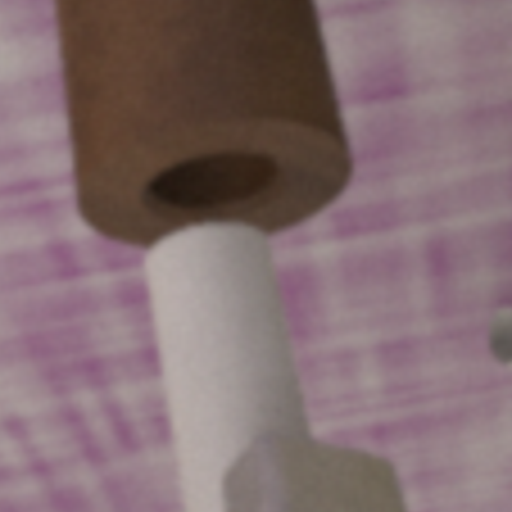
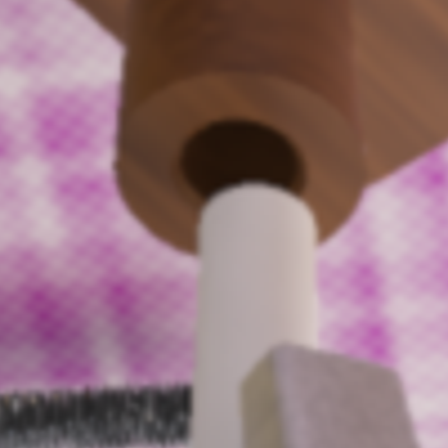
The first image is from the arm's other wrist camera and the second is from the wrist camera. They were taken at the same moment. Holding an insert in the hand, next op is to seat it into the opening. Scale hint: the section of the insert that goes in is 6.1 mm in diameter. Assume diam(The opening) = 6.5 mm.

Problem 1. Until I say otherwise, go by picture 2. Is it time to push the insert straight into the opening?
Not yet. Tilt the insert's rear end 2.7 degrees to the near side, pivoting on its tip. Move the insert 1.0 mm left. Then slide it straight in.

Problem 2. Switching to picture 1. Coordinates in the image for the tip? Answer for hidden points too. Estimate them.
(207, 255)

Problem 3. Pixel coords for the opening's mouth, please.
(215, 188)

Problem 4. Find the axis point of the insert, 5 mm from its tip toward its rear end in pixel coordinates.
(227, 358)

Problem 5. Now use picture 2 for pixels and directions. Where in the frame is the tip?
(257, 227)

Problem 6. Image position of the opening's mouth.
(238, 171)

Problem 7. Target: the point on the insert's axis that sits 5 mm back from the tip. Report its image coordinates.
(256, 309)

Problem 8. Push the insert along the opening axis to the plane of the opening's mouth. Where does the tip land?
(256, 178)

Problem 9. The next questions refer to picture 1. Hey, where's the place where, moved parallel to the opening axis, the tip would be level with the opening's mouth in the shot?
(196, 186)
